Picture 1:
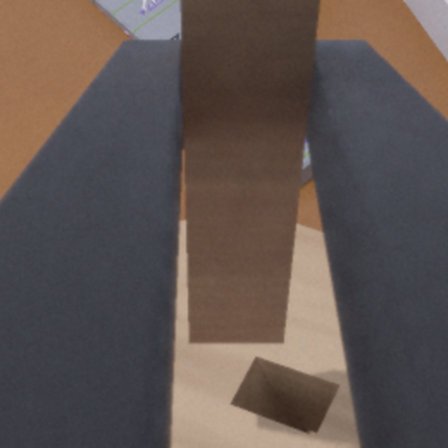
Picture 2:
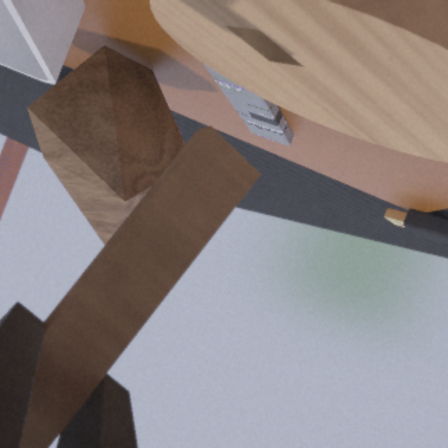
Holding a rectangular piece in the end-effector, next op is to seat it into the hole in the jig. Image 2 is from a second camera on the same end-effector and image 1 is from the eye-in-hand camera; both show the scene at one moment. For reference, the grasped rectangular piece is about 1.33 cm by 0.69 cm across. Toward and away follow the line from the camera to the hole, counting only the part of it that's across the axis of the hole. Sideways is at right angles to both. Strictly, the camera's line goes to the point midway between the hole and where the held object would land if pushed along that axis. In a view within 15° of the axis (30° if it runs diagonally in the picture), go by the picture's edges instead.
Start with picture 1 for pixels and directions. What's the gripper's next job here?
Tilt the rectangular piece's rear end 14° to the left and 13° further from the camera, pivoting on its leading end. Turn it 29° clockwise, as seen from its rear end. Shift the rectangular piece 1.1 mm to the right and 0.9 mm nearer to the camera. Then guide it straight in.
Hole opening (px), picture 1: (284, 394)
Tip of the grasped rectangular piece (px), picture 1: (235, 320)
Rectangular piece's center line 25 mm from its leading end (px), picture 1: (239, 225)
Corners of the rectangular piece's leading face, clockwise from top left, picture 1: (189, 298), (281, 298), (283, 343), (188, 343)
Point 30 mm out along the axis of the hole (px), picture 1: (224, 283)
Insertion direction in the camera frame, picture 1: [0.32, 0.70, 0.64]
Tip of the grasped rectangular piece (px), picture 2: (228, 152)
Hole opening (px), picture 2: (264, 46)
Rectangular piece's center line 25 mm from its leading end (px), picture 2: (147, 254)
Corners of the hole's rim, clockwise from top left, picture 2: (223, 25), (259, 29), (304, 66), (269, 61)
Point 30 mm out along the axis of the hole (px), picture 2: (204, 197)
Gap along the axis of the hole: 20.4 mm
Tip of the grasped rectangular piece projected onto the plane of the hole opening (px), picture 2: (270, 49)
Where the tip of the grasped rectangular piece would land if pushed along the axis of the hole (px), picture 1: (275, 393)
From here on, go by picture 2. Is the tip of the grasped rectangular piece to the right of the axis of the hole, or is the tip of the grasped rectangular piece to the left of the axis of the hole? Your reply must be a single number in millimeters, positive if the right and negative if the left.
1.1
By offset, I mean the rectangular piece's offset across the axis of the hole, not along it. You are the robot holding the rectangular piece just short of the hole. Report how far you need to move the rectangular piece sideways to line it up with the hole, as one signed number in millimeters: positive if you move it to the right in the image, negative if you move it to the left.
-1.1 mm
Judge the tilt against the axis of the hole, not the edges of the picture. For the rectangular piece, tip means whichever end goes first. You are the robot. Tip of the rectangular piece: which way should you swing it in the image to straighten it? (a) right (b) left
b
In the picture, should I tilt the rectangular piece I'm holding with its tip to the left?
Yes
